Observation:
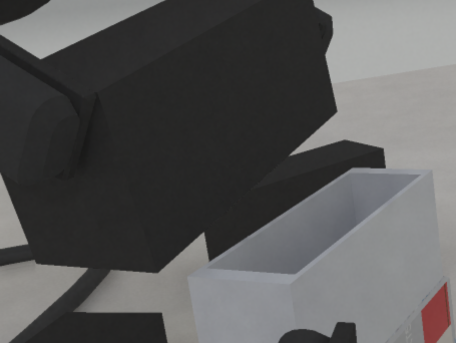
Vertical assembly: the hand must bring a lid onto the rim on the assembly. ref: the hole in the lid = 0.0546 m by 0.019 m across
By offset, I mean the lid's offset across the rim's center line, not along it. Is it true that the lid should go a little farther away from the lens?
No

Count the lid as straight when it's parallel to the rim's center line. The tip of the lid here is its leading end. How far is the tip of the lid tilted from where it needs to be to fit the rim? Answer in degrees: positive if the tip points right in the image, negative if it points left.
+5°

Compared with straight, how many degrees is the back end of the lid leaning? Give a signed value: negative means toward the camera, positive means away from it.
-8°

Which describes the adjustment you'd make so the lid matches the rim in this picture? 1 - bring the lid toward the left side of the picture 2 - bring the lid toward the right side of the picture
2
